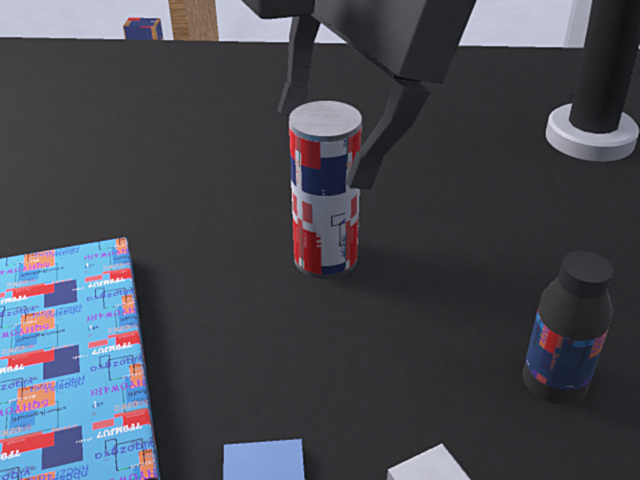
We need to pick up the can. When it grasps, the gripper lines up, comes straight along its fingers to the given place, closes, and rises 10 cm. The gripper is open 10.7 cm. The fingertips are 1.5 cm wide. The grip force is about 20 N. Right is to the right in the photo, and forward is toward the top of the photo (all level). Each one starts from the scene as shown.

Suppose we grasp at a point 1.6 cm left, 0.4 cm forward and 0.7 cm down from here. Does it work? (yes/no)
yes

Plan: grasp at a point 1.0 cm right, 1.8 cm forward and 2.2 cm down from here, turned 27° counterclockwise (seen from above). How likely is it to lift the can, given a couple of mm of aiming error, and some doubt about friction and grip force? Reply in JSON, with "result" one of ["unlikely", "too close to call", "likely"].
{"result": "likely"}

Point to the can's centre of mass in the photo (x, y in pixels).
(325, 193)
